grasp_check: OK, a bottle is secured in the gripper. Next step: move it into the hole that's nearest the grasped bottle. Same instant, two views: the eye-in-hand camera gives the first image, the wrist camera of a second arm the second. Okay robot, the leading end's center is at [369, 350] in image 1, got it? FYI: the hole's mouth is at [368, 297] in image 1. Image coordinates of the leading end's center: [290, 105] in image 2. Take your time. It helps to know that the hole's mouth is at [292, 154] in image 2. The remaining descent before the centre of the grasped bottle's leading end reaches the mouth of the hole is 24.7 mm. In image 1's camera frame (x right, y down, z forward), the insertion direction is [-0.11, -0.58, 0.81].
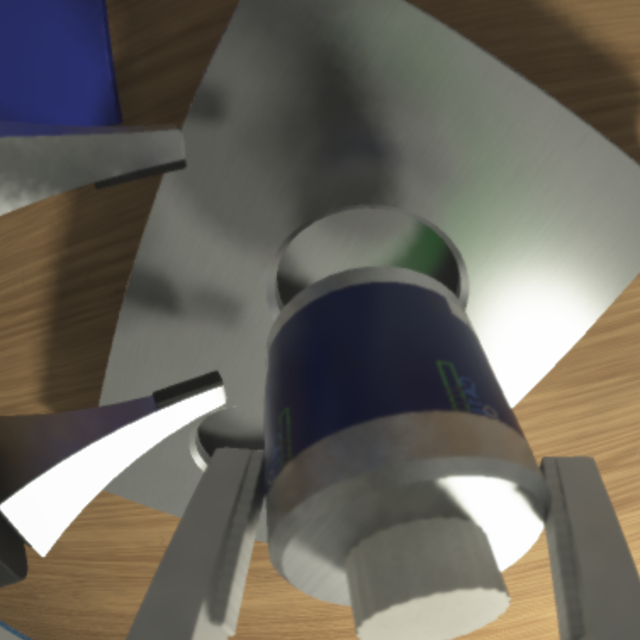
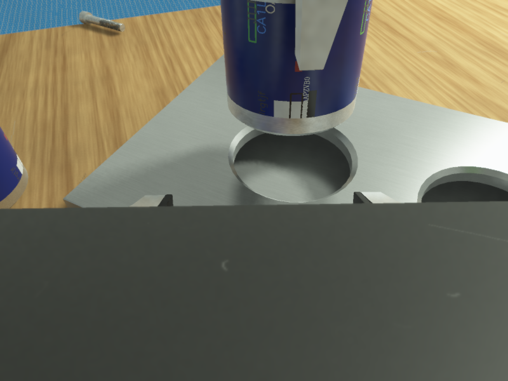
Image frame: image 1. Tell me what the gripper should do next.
Tilt the bottle's back end 7° left, pivoting on its leading end. Shift the bottle 2.8 mm to the far side. Then slide it straight in.
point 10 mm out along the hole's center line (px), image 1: [368, 320]
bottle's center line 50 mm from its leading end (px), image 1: [415, 545]
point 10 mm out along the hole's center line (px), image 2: [294, 135]
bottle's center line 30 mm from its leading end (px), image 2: [294, 22]
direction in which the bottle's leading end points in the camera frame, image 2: [0.02, 0.76, 0.65]
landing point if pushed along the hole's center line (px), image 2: [286, 154]
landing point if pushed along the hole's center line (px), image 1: [367, 288]
